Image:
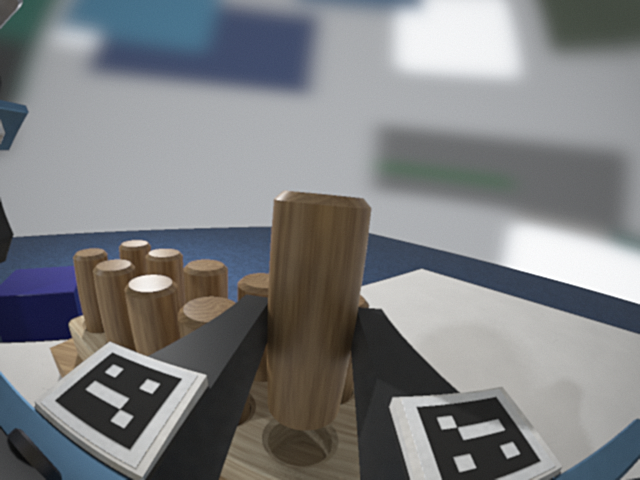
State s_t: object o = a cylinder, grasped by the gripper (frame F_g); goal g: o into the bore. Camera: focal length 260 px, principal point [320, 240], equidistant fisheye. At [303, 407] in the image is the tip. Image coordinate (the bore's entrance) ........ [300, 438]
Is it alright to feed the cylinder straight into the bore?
Yes. It's lined up and straight, so guide it straight in.
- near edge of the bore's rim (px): [297, 463]
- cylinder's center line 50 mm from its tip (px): [318, 253]
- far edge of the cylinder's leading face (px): [304, 389]
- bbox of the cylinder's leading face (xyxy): [274, 389, 331, 429]
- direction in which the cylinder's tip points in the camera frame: [-0.09, 0.98, 0.18]
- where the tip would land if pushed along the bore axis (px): [300, 438]
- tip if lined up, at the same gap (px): [303, 407]
